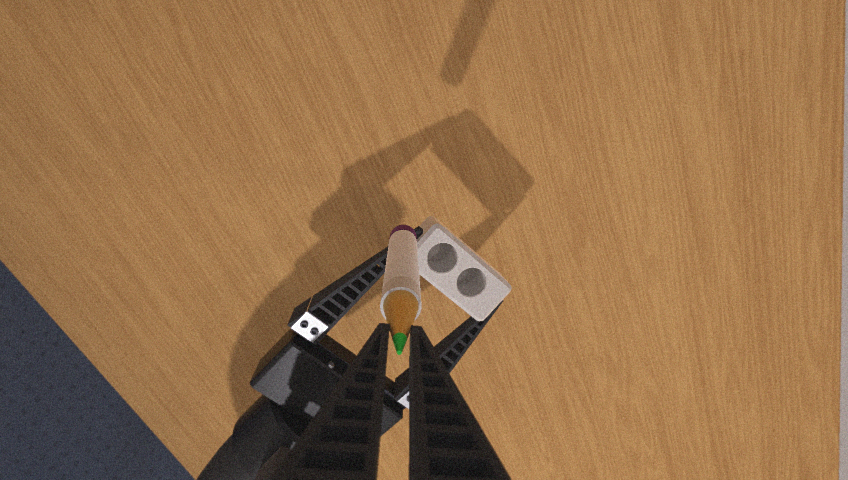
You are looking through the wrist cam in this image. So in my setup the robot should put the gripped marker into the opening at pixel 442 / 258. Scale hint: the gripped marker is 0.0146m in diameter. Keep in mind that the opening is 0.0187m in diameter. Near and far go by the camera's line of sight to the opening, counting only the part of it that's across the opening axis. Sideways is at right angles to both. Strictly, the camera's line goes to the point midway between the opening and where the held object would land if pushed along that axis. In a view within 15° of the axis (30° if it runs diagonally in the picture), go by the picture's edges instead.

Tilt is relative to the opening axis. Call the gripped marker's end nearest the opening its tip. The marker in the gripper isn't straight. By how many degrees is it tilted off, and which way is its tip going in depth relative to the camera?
4°, tip away from the camera
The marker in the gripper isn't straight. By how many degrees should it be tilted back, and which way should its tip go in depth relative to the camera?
4°, tip toward the camera
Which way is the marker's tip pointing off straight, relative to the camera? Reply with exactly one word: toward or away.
away
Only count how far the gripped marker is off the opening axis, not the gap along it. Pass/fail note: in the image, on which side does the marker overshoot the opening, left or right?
Left
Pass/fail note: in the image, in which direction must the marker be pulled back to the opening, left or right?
Right
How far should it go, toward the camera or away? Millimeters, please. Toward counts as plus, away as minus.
-29 mm
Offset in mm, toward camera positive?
29 mm
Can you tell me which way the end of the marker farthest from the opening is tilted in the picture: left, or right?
Left
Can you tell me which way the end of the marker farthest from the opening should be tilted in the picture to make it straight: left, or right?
Right
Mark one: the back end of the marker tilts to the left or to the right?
left
